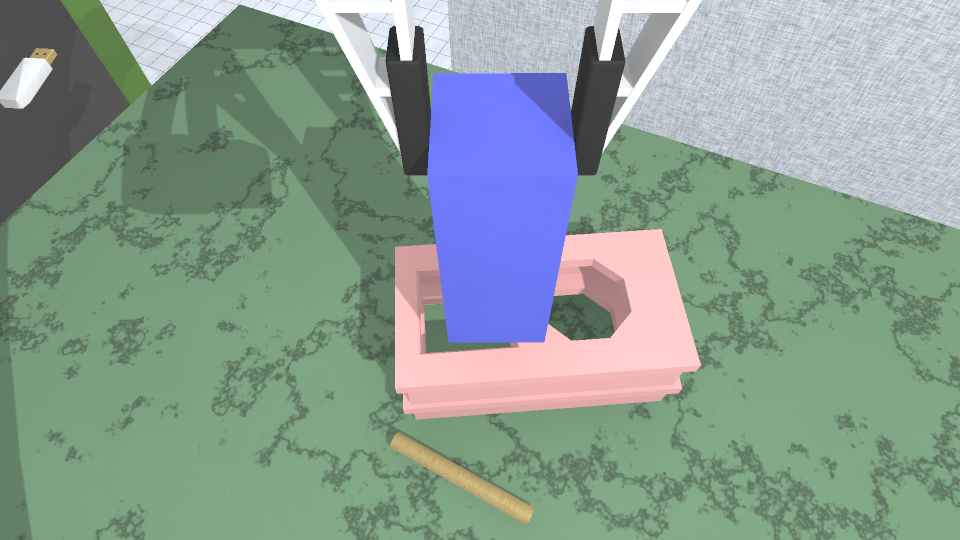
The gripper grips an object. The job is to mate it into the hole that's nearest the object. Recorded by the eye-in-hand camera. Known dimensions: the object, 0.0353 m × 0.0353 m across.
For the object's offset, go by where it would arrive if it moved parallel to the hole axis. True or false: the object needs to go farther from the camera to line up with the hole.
True
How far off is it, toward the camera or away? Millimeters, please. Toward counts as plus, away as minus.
+7 mm
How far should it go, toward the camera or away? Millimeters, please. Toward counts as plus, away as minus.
-7 mm
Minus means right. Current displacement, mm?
-12 mm
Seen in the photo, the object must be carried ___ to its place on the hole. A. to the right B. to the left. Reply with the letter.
B
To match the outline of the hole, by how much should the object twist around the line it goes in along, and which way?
Anticlockwise, 4°.
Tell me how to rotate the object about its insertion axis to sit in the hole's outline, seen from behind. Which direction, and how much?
Counterclockwise, 4 degrees
